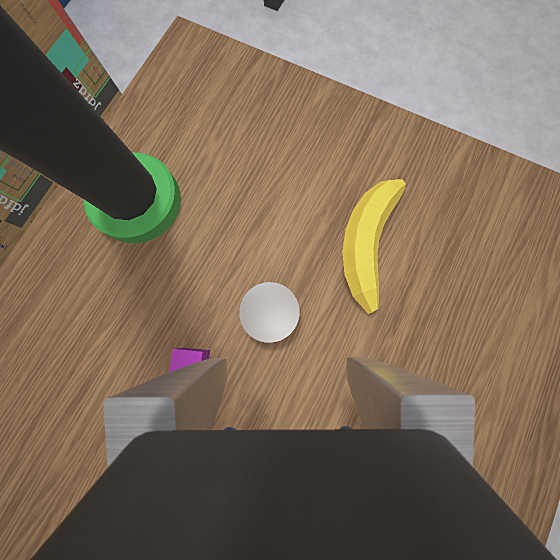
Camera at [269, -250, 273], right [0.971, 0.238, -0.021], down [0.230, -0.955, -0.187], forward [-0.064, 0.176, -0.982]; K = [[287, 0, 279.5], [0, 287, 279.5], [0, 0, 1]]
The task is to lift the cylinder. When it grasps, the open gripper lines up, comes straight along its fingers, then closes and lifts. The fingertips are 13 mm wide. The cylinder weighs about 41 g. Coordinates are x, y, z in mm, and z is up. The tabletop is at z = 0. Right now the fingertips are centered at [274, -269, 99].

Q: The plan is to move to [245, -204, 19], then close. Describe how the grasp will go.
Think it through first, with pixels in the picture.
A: Open fingertips: [233, 277] and [310, 276]
Their height above the table: 19 mm
Way in: clear.
The fingers overlap it by 3 mm from their tips.
They meet a corner or a slope.
That's too steep for friction to hold.
Answer: It slips out as the fingers close.
